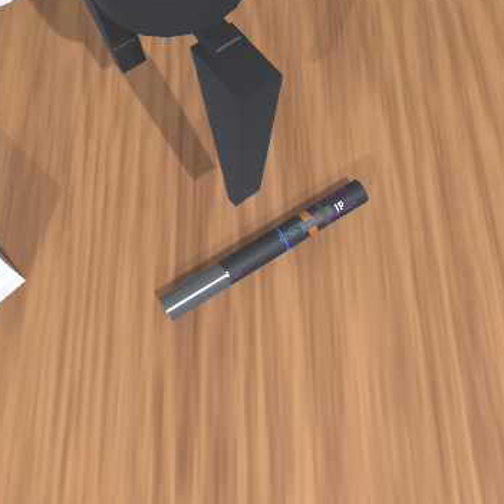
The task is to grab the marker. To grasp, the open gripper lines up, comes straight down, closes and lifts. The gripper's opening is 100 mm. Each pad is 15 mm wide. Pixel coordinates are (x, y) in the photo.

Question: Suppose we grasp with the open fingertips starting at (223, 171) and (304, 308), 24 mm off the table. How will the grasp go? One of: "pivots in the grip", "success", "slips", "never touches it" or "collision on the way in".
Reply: never touches it
